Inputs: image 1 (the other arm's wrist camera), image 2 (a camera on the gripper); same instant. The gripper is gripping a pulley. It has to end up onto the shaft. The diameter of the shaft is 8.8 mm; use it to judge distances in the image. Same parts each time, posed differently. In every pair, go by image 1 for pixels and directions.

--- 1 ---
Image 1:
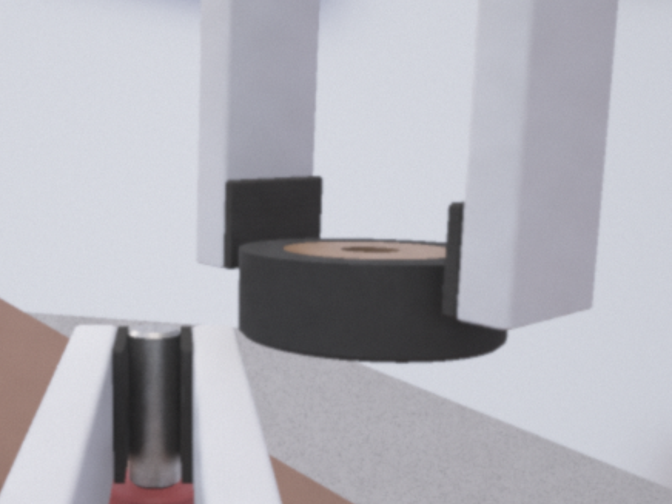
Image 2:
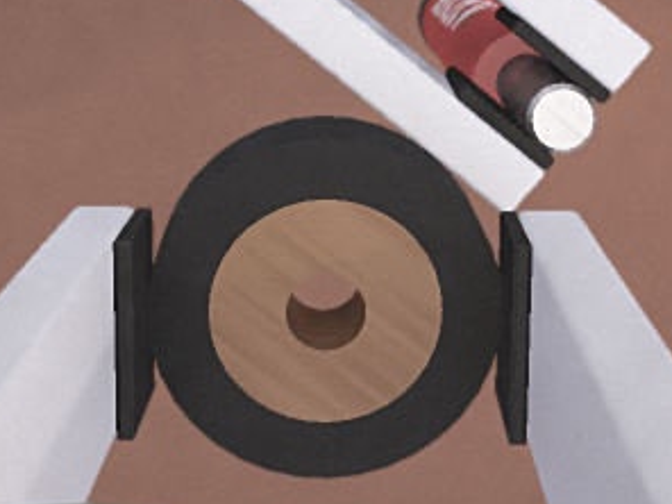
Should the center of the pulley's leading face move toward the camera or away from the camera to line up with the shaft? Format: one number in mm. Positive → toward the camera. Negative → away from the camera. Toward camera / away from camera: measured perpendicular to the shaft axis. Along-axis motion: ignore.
-7

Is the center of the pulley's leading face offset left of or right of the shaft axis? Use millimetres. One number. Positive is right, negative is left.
34

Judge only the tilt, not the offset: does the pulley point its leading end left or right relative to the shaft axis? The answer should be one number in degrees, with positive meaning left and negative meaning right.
0

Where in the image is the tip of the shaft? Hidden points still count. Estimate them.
[154, 328]

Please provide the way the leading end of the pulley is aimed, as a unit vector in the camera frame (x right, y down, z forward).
[0.00, 1.00, 0.09]

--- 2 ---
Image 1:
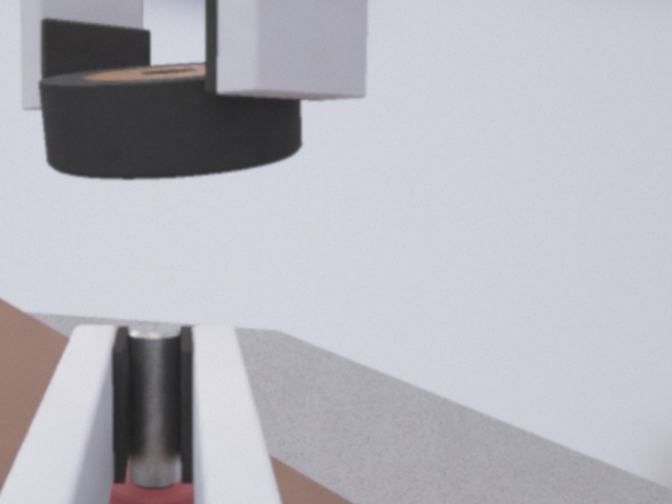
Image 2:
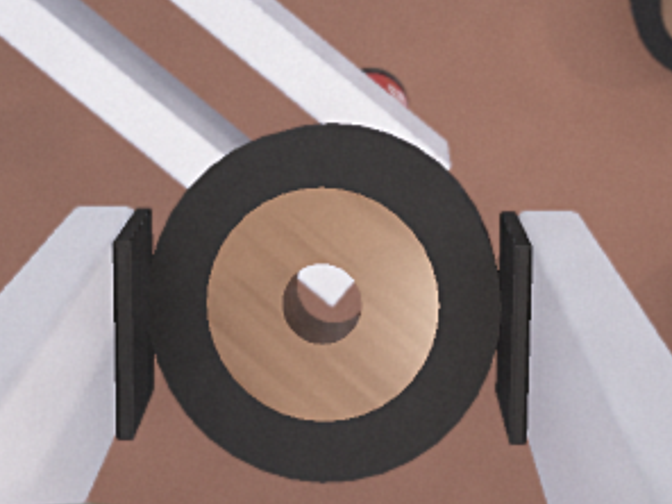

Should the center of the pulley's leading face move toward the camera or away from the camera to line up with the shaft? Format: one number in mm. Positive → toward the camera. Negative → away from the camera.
-5

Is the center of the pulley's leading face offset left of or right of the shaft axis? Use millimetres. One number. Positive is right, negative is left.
3

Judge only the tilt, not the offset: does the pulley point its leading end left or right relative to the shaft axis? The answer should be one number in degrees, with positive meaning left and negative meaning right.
-4

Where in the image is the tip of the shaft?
[154, 328]

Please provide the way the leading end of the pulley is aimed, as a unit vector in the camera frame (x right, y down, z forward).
[0.07, 0.97, 0.25]

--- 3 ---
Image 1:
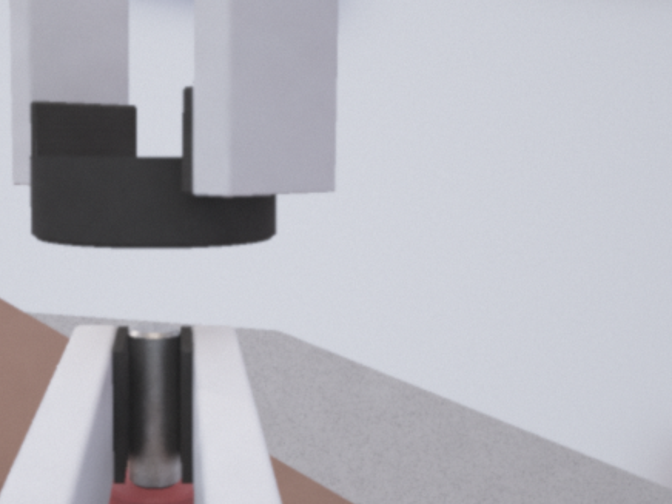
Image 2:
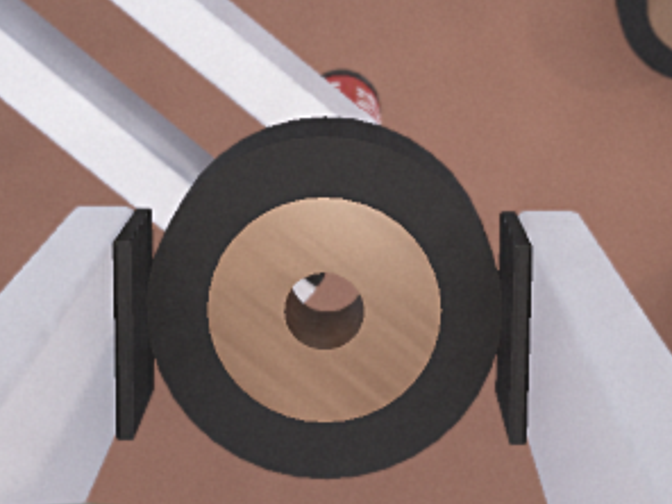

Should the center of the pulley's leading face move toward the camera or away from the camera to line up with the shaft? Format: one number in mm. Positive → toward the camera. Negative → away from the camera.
0

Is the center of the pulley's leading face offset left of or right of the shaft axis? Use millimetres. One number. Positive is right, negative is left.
0

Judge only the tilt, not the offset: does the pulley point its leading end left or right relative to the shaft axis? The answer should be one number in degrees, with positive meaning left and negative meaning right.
0

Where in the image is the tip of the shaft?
[154, 328]

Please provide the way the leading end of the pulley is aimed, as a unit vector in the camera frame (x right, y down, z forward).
[0.00, 1.00, 0.10]

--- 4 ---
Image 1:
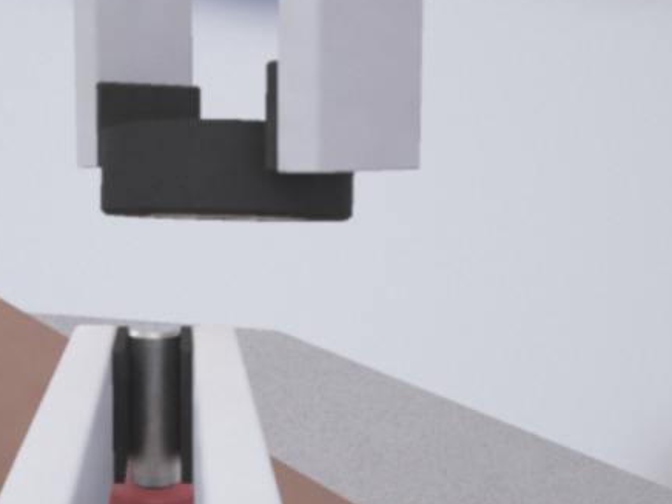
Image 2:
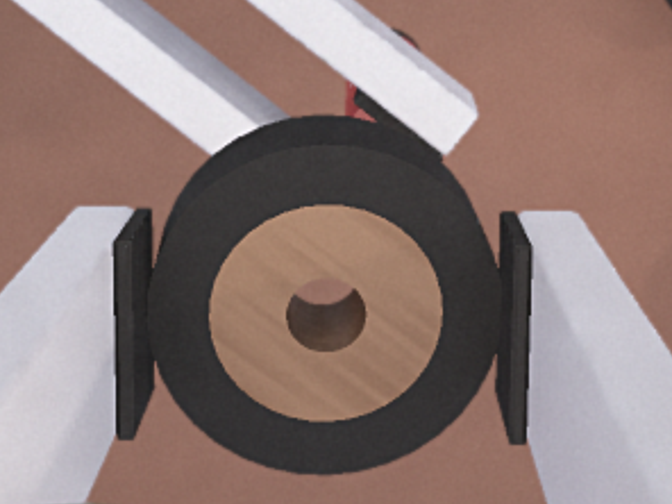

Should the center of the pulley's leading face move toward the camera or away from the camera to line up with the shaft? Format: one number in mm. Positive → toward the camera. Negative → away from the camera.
-4

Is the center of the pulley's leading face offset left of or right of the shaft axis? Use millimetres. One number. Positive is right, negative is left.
12

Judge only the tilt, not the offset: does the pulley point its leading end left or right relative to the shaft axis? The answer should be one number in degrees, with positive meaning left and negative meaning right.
1

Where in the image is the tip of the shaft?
[154, 328]

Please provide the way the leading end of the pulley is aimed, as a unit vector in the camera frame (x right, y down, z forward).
[-0.03, 1.00, 0.00]

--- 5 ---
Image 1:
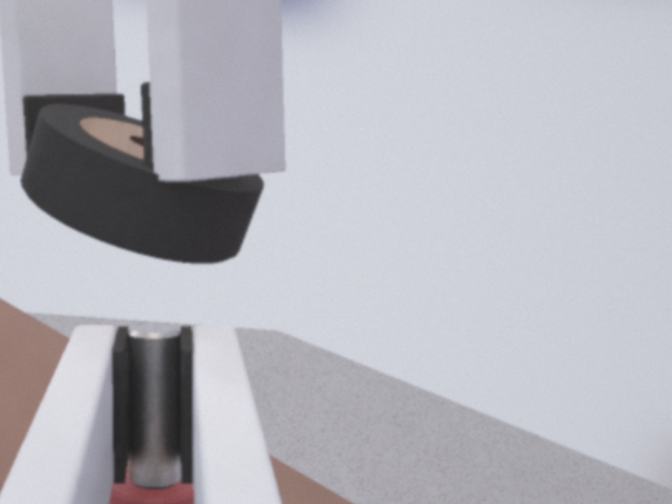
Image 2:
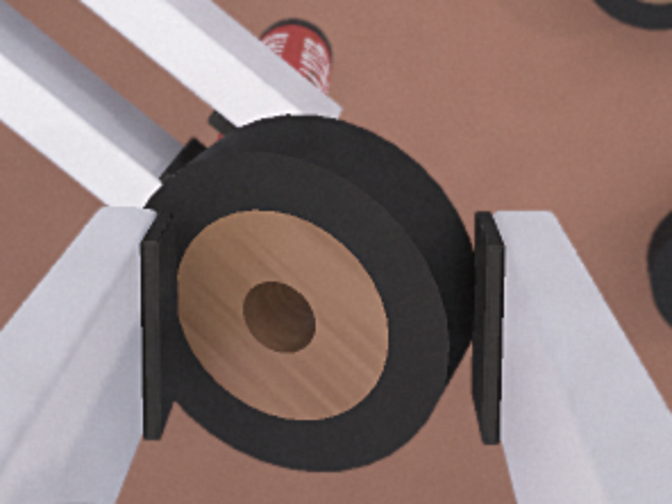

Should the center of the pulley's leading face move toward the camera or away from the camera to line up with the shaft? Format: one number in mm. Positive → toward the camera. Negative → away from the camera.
9

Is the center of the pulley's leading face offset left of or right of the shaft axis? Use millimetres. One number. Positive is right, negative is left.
-4

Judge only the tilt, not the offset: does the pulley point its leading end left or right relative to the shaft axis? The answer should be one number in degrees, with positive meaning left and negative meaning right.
18

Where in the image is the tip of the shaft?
[154, 328]

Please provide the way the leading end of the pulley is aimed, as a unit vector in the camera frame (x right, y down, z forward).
[-0.32, 0.90, 0.29]

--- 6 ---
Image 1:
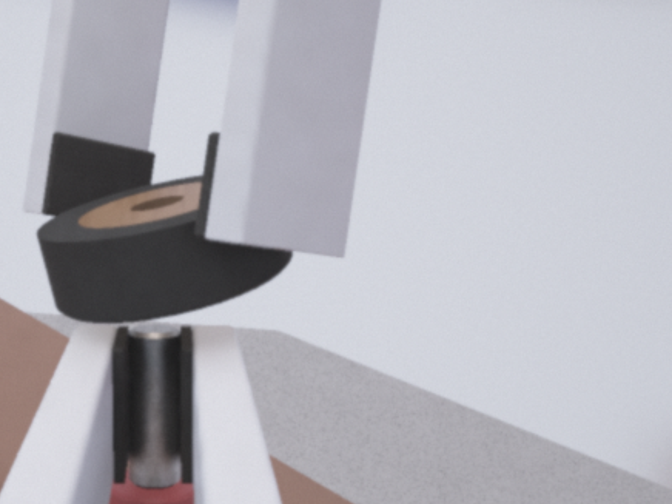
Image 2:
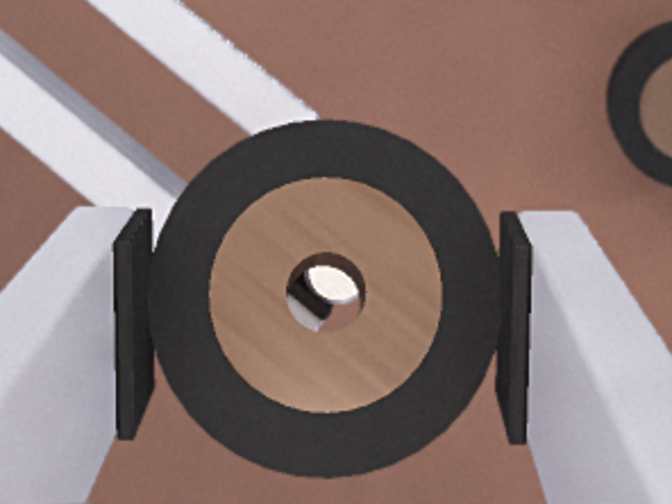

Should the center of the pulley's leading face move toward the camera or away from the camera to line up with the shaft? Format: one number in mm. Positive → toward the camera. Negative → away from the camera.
0

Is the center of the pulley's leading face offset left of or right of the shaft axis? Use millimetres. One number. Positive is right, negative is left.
3

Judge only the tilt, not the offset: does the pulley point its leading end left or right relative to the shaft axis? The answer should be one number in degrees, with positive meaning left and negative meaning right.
-13

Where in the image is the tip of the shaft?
[154, 328]

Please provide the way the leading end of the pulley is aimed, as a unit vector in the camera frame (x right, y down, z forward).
[0.22, 0.95, 0.22]
